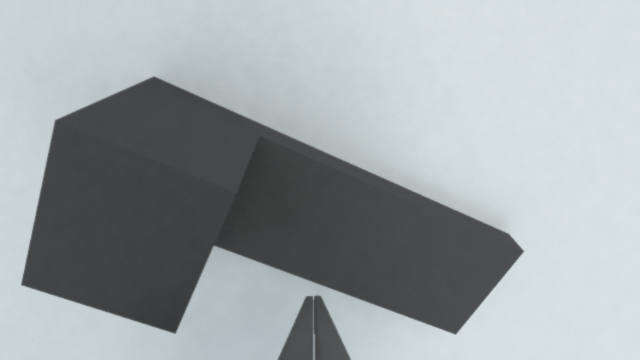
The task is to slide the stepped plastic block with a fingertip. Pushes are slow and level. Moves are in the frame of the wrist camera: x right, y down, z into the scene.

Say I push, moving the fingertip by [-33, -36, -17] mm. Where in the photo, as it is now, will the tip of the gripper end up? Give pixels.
[181, 180]

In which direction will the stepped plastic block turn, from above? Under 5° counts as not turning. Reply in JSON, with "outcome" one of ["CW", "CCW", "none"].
{"outcome": "none"}

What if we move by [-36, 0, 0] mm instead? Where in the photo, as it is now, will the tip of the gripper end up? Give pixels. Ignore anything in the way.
[190, 303]

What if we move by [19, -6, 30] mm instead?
[365, 261]
